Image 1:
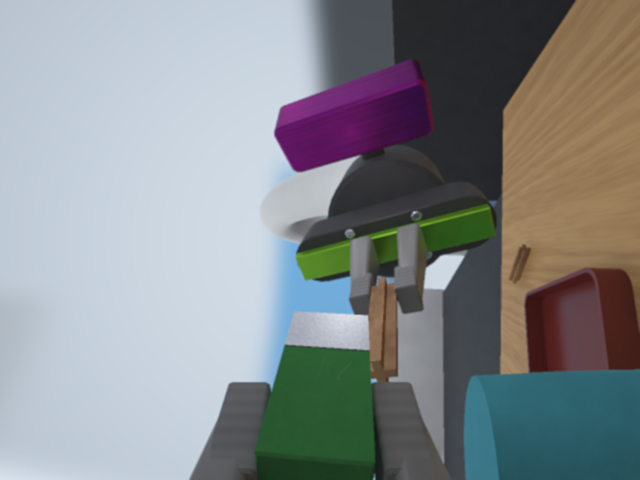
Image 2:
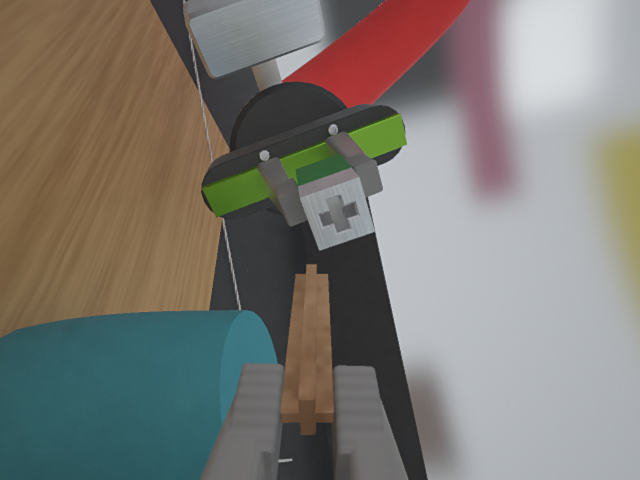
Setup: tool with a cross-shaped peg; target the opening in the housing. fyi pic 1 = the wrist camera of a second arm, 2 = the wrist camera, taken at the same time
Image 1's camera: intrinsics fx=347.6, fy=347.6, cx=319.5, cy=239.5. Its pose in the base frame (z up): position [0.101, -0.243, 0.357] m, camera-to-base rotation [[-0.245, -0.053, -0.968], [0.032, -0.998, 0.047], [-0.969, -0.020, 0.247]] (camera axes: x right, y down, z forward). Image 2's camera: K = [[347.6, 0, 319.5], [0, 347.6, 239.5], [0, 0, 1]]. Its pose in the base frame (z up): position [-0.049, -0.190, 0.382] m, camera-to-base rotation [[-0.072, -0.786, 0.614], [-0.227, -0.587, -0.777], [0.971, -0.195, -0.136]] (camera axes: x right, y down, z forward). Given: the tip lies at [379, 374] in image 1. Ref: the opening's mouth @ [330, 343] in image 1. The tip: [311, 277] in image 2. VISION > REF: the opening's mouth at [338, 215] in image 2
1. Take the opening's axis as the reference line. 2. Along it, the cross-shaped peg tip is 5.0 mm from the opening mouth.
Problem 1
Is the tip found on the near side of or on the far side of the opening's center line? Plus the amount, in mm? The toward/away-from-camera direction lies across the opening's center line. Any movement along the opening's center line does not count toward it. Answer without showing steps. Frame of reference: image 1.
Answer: far side, 14.3 mm

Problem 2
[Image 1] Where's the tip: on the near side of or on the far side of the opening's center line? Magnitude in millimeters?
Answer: far side, 14.3 mm
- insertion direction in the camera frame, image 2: [-0.10, -0.41, 0.91]

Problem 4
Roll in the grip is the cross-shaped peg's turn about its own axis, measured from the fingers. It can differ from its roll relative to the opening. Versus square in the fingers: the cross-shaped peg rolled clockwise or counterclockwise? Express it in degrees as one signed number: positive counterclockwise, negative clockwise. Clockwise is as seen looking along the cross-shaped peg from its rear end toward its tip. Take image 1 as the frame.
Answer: 3
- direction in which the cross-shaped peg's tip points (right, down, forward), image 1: [-0.20, 0.40, -0.90]

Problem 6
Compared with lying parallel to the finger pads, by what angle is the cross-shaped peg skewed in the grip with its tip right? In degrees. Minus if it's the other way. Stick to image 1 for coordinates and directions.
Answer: 0
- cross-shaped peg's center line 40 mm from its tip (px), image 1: [384, 294]

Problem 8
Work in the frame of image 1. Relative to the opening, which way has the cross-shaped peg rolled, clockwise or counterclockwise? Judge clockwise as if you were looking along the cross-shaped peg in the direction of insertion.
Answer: clockwise

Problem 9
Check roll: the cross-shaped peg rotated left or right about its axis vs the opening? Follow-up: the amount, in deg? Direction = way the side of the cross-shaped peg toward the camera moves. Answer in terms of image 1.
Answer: left, 18°
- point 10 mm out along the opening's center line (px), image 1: [332, 318]
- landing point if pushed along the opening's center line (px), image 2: [310, 269]
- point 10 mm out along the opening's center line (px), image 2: [344, 228]
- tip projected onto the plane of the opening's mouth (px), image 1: [380, 389]

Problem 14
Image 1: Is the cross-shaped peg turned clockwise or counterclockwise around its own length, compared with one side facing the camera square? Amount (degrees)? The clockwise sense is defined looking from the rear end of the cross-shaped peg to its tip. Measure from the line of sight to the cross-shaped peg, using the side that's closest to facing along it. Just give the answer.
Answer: clockwise, 16°
